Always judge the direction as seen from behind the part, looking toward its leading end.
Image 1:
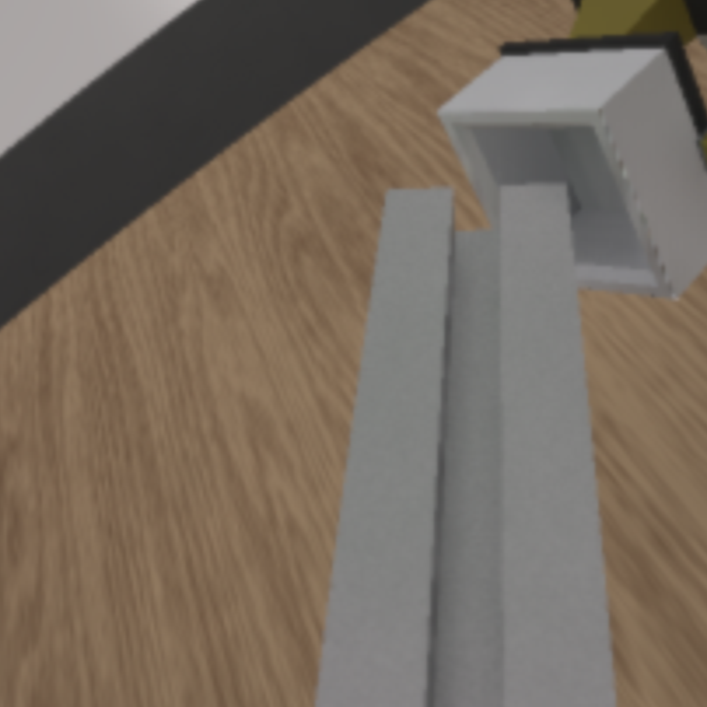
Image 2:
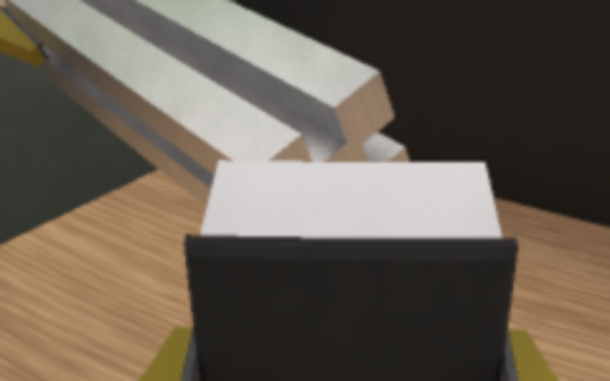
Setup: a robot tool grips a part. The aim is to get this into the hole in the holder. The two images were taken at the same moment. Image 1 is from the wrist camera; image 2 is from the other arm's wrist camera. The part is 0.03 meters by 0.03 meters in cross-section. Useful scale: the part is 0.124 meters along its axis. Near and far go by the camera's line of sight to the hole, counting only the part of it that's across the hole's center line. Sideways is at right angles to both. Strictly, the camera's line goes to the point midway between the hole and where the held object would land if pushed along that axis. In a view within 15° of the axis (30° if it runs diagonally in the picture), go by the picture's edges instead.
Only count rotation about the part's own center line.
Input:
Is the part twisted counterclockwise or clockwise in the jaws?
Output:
Counterclockwise
